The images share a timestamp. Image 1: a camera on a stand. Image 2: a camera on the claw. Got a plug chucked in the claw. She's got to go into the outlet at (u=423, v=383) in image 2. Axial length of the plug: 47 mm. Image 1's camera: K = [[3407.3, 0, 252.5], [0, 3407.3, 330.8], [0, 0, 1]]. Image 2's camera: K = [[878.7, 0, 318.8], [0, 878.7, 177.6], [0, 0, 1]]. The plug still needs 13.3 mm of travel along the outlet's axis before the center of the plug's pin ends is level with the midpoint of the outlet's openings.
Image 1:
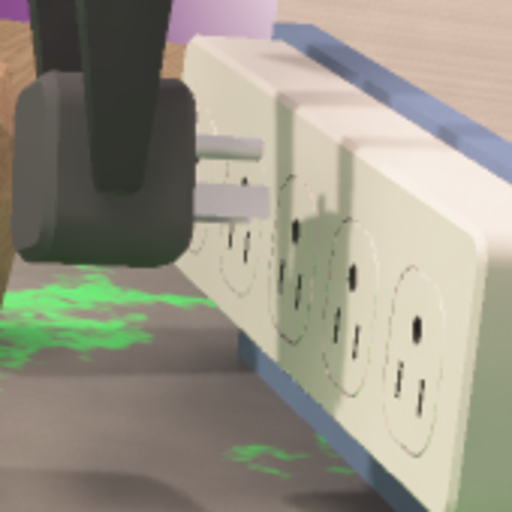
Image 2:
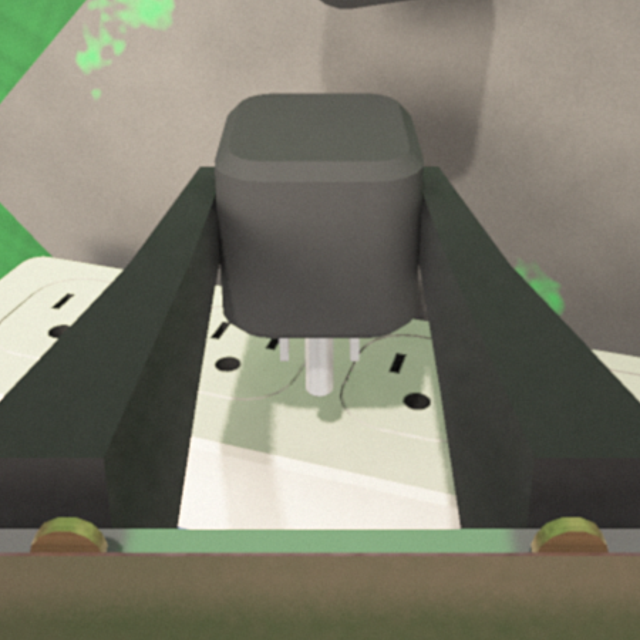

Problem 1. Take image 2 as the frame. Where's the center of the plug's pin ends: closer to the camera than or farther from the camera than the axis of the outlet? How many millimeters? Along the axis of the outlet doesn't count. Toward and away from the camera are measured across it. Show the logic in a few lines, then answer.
Image 2: tip at [319, 369], outlet at [423, 383]
Image 1: tip at [260, 179], outlet at [292, 259]
Let g be the gap along the axis, d the offset away from image 2's camera, and s the offset to the right in image 2
s ≈ -19.5 mm
In image 2 it looks 0.9 mm out along the axis: 0.8 g + 0.59 d + 0.04 s = 0.9
In image 1 it looks -15.3 mm across the axis (down is positive): 1.0 d + 0.01 s = -15.3
Solving: g = 13.2 mm, d = -15.1 mm
Answer: 15.1 mm closer
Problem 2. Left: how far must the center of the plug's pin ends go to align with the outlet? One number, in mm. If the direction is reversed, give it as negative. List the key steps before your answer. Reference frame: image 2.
Tip at [319, 369], outlet at [423, 383]
Gap along the axis ≈ 13.3 mm
Pushed straight in, it lands at [319, 428]
Its miss has a component of 102.1 px left
Scale that way ≈ 5.23 px/mm
Offset = 102.1 / 5.23 = 19.5 mm
Answer: -19.5
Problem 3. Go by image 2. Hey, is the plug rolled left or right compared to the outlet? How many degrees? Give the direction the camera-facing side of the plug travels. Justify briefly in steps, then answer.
Across its tip, its midline runs from [279, 369] to [359, 369]
Matched to the outlet, that would run from [282, 361] to [357, 376]
So it's rolled about 18° right
Answer: 18° right
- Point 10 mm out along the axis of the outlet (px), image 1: [245, 257]
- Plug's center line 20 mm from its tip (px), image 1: [161, 174]
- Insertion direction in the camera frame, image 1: [0.96, 0.04, 0.28]
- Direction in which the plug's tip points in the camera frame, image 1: [0.96, 0.04, 0.28]
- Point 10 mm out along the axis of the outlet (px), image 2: [425, 341]
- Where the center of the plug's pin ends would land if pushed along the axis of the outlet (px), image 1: [325, 183]
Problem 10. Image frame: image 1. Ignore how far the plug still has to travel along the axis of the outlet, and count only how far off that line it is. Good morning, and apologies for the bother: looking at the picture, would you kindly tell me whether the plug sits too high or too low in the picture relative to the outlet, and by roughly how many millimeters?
Too high, by 15.5 mm
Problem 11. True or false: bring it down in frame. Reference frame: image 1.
True
